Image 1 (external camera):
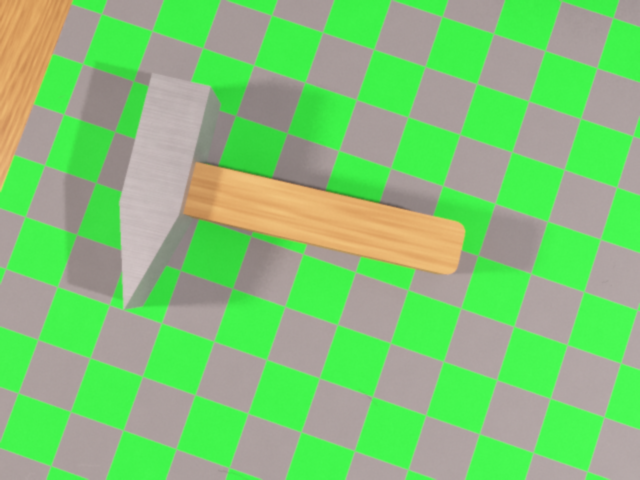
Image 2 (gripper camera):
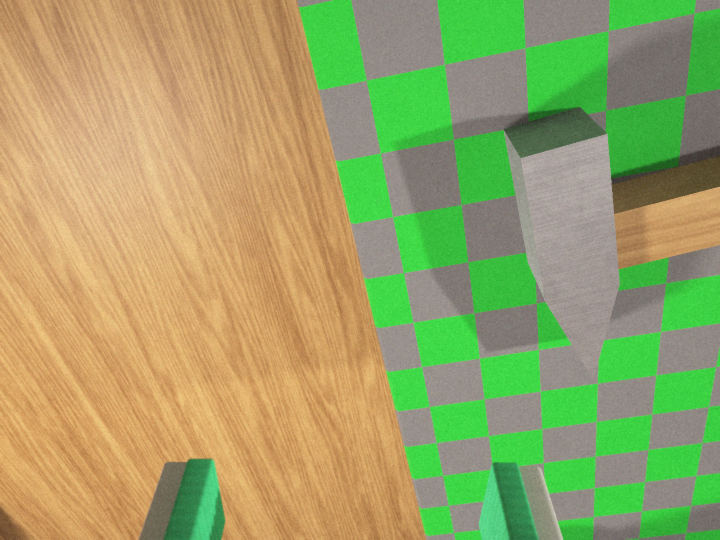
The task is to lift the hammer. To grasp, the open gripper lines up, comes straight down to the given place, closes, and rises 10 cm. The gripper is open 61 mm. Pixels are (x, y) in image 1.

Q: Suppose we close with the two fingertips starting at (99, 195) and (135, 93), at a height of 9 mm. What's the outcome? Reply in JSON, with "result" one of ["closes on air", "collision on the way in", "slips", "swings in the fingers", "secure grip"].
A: {"result": "closes on air"}
